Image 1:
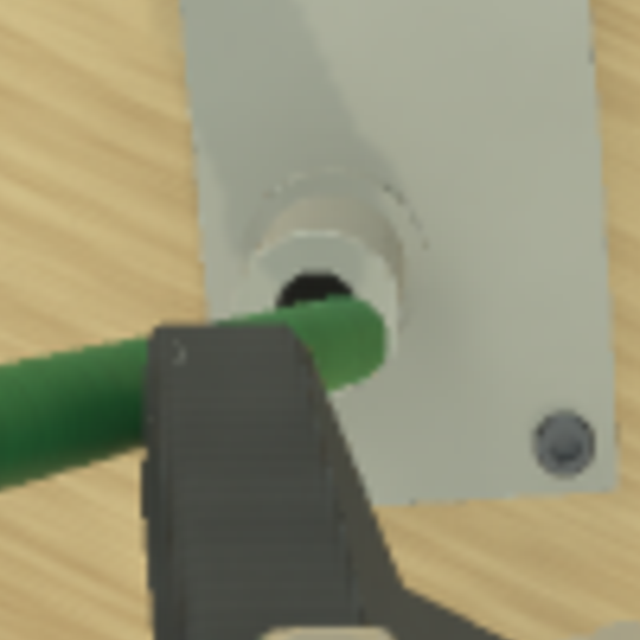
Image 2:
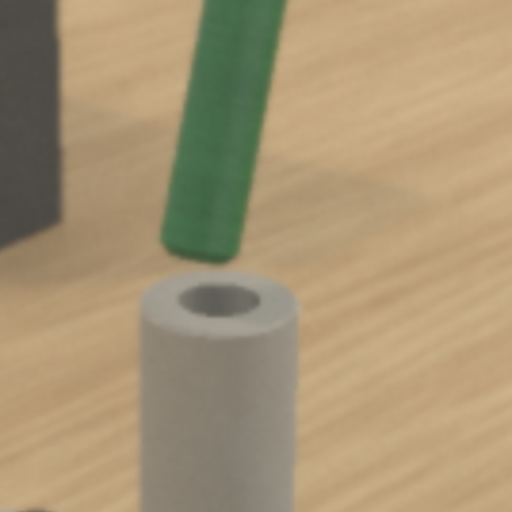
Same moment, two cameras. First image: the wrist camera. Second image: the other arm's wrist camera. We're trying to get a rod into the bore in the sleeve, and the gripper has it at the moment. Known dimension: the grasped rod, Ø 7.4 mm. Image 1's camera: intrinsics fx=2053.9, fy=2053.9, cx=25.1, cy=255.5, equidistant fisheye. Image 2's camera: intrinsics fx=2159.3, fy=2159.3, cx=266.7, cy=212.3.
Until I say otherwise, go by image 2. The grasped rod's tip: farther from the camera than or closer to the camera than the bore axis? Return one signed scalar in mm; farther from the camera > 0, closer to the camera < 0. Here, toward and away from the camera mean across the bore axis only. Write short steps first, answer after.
Tip at (196,259), bore at (218,300)
Gap along the axis ≈ 5.1 mm
Pushed straight in, it lands at (196,312)
Its miss has a component of 12.2 px closer to the camera
Scale that way ≈ 4.45 px/mm
Offset = 12.2 / 4.45 = 2.7 mm
Answer: -2.7
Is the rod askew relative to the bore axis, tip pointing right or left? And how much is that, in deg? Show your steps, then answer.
Tip at (196,259)
20 mm back along its center line: (238,39)
If it were straight, that would be at (198,45)
The difference has a component of 40.1 px right
At about 11.41 px/mm, that's 40.1 / 11.41 = 3.5 mm
Its rear end leans asin(3.5 / 20) = 10° that way, so its tip points left
Answer: left, 10°
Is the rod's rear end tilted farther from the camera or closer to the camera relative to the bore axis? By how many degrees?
farther, 17°
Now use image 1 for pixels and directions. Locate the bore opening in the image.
(317,314)
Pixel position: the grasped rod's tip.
(351,338)
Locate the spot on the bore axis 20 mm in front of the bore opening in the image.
(302,360)
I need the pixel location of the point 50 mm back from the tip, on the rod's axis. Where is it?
(60,412)
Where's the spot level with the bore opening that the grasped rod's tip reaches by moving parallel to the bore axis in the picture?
(354,327)
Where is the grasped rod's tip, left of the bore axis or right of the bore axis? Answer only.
right
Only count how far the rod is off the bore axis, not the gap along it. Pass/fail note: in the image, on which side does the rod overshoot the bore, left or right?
Right
